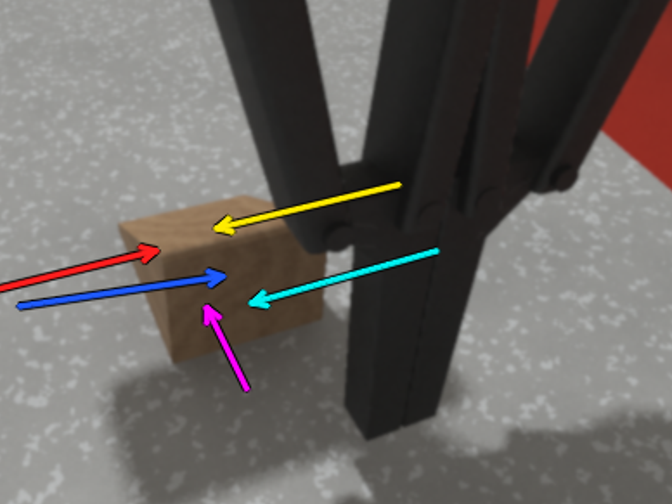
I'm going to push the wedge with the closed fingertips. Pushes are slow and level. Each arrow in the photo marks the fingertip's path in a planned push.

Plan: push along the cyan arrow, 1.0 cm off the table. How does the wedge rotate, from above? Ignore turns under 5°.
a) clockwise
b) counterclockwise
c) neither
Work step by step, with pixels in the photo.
The push goes from (436, 251) to (252, 302).
In the photo, it goes mostly left.
The center of mass is at (221, 258).
The push's line passes below the center of mass.
Pushing left, below the center of mass, turns it clockwise.
Answer: a
